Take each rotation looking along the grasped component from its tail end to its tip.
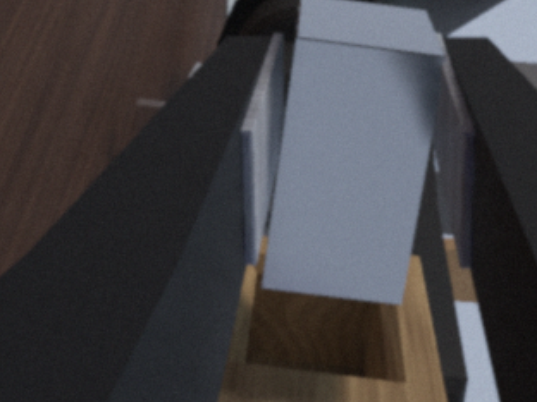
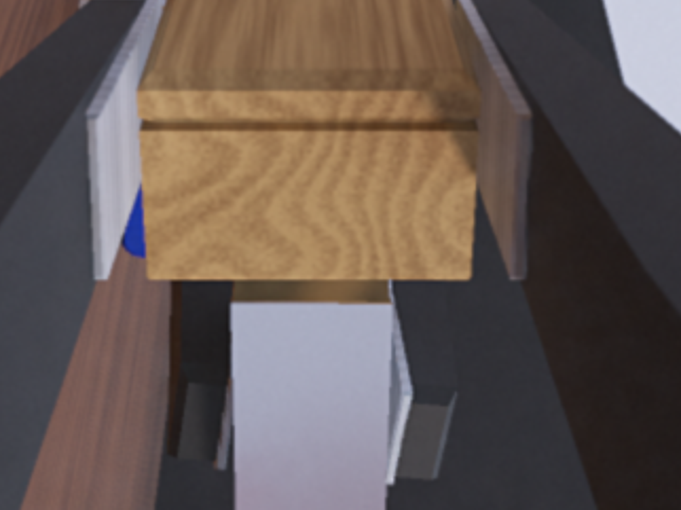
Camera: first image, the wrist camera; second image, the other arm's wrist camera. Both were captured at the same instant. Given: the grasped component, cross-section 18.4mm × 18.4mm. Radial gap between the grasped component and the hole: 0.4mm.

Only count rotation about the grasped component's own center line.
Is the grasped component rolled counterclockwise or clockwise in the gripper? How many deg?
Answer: counterclockwise, 2°
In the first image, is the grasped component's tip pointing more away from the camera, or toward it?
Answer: away
